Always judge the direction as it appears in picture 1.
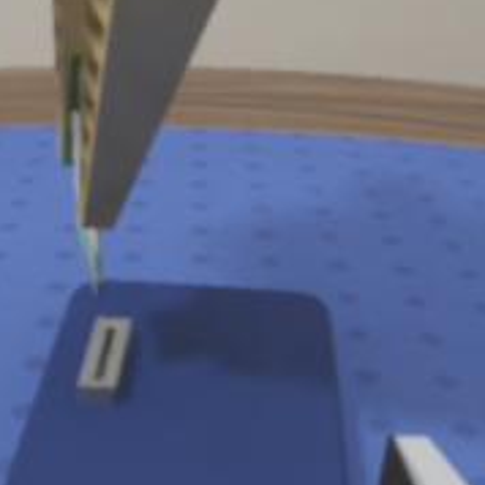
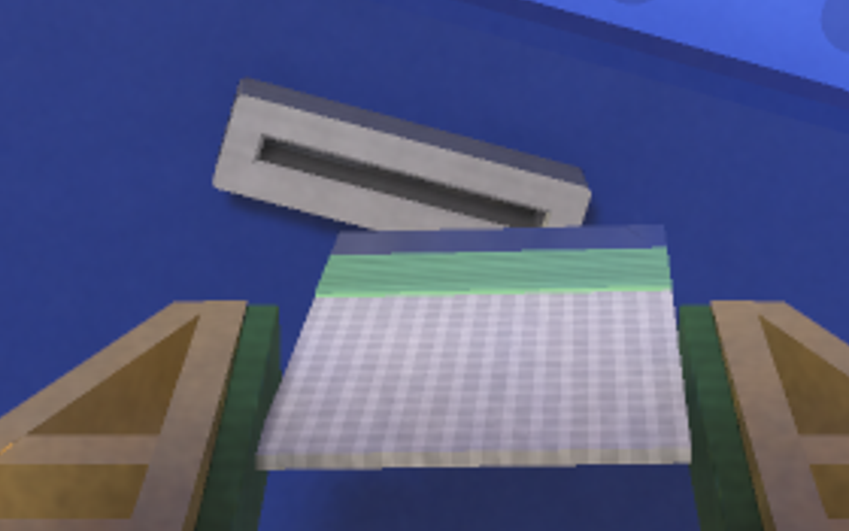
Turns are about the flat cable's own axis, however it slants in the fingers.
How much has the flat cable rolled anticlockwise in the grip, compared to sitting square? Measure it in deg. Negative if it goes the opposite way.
2.6
